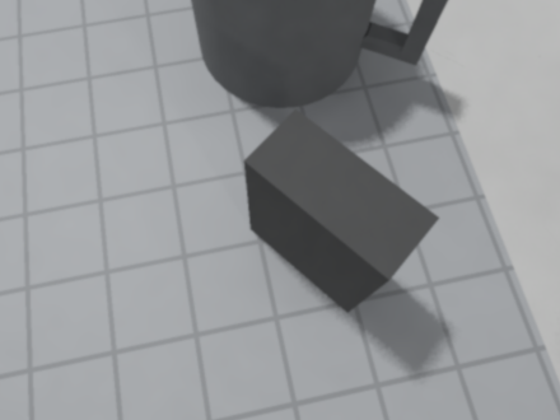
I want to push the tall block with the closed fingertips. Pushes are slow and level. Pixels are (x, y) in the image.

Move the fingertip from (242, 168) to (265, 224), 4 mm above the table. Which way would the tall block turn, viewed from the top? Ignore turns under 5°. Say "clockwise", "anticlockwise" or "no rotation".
anticlockwise
